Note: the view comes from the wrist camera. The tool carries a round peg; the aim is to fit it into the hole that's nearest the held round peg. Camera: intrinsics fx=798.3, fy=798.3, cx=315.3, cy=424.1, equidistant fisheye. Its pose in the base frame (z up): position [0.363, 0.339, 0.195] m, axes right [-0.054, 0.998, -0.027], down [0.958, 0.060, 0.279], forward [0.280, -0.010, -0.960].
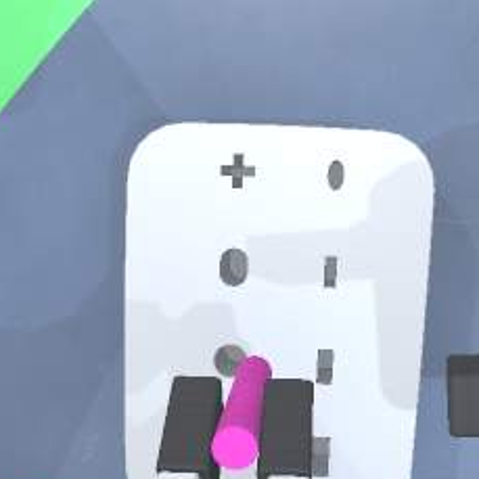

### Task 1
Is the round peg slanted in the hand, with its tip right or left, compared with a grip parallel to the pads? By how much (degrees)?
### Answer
0.0 deg
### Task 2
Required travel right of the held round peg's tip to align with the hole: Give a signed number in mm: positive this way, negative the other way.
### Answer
-6.8
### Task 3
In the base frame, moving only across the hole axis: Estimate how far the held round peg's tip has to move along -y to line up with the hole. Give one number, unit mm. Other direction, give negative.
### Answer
+6.8
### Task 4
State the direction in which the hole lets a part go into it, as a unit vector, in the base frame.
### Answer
[0.00, 0.00, -1.00]
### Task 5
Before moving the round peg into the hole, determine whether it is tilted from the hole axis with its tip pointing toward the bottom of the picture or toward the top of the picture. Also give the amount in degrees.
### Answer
2.5 deg up
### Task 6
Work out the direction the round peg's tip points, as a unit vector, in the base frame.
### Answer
[-0.04, -0.03, -1.00]
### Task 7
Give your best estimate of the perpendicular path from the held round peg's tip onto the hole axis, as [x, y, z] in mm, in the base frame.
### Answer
[0.4, -6.8, 0.0]
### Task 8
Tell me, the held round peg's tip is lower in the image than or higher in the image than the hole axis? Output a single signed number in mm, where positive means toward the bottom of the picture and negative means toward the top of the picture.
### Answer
0.0
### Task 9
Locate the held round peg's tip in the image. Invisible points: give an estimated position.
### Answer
(254, 372)
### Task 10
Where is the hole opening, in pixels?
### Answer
(230, 361)
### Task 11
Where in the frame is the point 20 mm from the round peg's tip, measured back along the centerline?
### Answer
(247, 399)
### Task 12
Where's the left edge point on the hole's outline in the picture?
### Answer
(214, 361)
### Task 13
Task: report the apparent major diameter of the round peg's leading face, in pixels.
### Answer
34
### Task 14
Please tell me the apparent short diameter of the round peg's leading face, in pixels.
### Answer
33
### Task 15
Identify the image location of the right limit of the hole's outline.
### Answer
(246, 361)
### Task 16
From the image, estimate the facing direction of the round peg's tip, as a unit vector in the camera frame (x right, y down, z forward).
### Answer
[0.00, -0.32, 0.95]
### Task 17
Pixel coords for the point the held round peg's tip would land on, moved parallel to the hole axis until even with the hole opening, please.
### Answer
(259, 361)
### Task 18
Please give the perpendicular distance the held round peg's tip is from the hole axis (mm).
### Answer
6.8
